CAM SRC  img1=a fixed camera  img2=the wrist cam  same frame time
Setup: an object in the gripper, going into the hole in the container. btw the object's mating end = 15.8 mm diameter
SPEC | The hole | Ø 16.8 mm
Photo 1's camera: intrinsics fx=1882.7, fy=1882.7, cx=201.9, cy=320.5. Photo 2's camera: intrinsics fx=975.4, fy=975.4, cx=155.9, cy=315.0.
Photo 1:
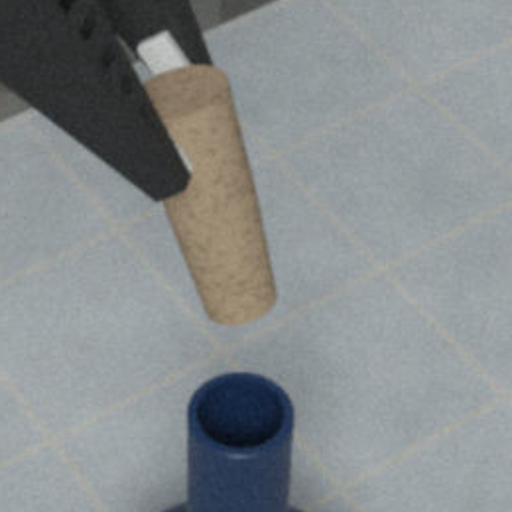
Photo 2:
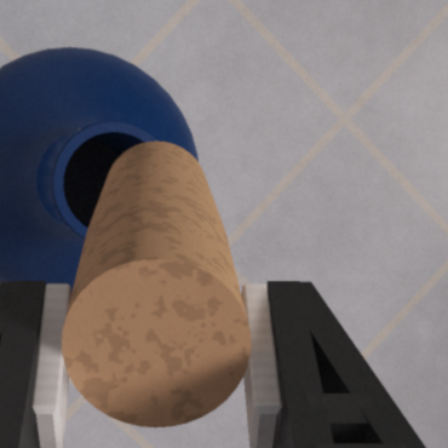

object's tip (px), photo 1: (241, 302)
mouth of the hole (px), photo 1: (240, 412)
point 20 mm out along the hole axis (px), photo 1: (242, 346)
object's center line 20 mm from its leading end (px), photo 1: (213, 210)
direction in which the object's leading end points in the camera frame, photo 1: [0.25, 0.78, 0.58]
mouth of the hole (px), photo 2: (114, 184)
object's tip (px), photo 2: (156, 191)
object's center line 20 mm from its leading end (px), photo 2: (156, 247)
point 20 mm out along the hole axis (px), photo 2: (133, 186)
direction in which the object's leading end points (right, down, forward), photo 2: [0.00, -0.43, 0.90]
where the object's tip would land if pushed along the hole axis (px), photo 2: (120, 186)
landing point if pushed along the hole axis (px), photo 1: (237, 416)

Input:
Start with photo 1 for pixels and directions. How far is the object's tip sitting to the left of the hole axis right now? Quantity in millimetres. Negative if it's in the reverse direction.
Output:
1

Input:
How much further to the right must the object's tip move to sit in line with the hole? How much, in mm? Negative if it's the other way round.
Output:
1

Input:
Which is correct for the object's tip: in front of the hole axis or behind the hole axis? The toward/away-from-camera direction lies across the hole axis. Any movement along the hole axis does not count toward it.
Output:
in front

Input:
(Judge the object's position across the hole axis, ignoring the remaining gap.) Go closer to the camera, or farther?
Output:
Farther.

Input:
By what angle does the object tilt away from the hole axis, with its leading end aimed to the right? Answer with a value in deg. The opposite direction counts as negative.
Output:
14.9

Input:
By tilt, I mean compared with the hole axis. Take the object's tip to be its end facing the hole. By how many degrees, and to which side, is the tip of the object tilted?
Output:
14.9° to the right

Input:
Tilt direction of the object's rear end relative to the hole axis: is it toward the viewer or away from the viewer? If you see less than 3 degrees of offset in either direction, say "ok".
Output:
away

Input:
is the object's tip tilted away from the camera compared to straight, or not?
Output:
no

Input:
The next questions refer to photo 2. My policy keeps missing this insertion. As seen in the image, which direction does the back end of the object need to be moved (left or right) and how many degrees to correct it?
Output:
Right, 9.5 degrees

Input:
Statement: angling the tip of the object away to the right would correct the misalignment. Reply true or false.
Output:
false
